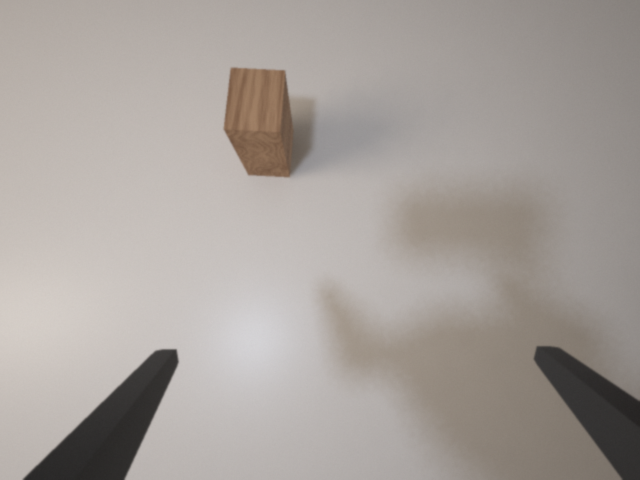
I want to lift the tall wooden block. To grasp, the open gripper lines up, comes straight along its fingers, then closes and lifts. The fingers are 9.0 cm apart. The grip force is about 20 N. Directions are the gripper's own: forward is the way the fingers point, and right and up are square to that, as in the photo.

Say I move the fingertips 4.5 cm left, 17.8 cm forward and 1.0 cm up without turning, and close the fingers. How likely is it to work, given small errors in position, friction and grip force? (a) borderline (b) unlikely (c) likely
b
